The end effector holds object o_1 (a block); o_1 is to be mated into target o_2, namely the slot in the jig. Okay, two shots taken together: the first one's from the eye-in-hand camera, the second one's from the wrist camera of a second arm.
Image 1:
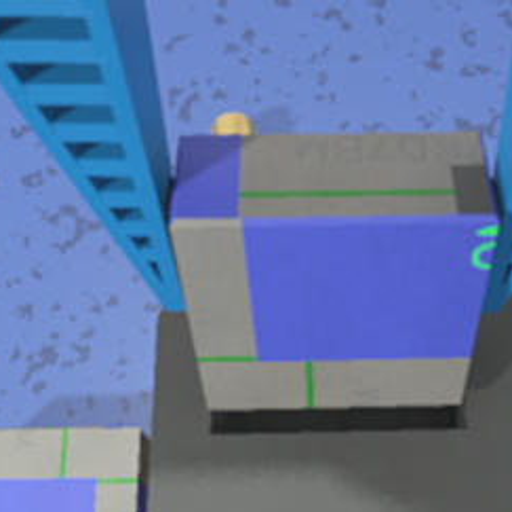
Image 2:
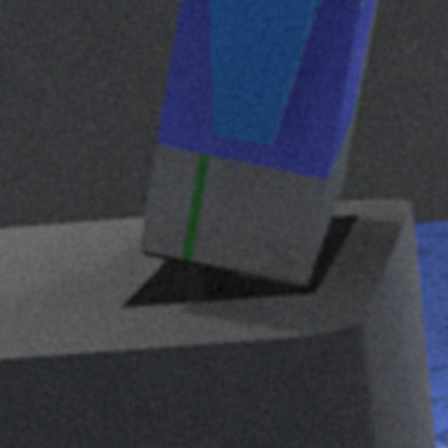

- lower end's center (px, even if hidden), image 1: (333, 367)
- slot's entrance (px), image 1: (337, 375)
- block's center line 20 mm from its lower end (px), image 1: (333, 292)
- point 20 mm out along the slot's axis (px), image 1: (332, 332)
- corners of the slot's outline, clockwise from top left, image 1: (213, 324), (462, 317), (467, 429), (209, 435)
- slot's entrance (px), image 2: (251, 256)
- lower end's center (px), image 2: (248, 224)
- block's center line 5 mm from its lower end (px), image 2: (254, 188)
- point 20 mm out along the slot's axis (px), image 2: (233, 108)
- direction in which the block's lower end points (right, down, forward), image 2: [-0.20, 0.94, 0.28]
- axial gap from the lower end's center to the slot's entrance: 4.3 mm
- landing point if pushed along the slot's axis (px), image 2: (252, 255)
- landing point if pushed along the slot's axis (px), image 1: (334, 375)

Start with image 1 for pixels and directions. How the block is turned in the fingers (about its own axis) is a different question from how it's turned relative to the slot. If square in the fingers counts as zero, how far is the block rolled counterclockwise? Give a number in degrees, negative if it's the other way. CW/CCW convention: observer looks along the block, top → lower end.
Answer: 2

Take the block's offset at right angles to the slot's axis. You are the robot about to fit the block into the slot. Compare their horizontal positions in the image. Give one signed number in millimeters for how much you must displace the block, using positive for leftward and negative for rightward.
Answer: -0.7 mm

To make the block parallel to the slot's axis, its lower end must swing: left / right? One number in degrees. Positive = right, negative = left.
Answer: 5

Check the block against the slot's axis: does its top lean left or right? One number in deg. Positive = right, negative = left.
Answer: 5

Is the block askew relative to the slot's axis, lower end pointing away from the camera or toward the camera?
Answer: toward

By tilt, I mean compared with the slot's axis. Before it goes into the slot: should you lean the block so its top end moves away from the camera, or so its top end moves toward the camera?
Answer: toward

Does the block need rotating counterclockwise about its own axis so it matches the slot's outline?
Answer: no

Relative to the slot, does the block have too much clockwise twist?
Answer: No.

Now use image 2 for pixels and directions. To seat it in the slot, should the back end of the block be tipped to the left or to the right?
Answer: left

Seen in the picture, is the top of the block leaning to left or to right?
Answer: right

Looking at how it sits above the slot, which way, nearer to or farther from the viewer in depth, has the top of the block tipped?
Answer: Toward the viewer
